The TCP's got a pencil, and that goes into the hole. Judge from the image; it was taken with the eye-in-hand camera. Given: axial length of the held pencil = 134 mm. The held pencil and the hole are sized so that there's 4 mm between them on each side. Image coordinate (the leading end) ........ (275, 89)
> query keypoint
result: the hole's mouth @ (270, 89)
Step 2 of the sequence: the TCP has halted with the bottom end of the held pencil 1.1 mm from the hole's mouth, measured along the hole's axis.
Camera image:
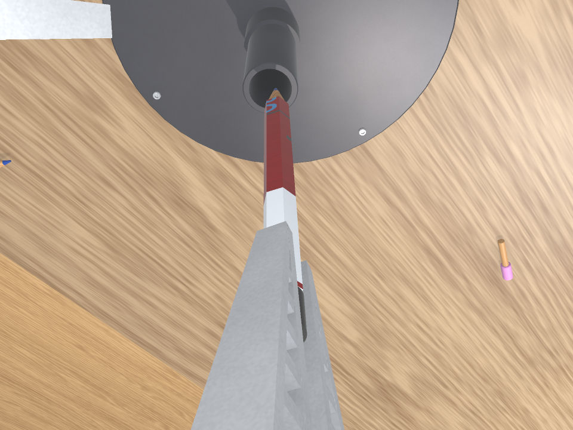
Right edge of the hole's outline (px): (291, 90)
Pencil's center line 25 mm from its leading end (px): (276, 115)
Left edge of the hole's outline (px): (248, 88)
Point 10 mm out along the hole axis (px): (269, 100)
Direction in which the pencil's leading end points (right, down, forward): [-0.03, -0.58, 0.81]
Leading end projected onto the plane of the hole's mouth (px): (275, 87)
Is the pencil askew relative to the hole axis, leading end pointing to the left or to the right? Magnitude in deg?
Left, 1 degree
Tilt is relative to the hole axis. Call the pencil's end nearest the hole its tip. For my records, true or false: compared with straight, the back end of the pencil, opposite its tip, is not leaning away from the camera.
True
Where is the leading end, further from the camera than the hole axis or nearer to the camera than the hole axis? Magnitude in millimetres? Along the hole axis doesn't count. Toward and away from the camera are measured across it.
Nearer, 1 mm
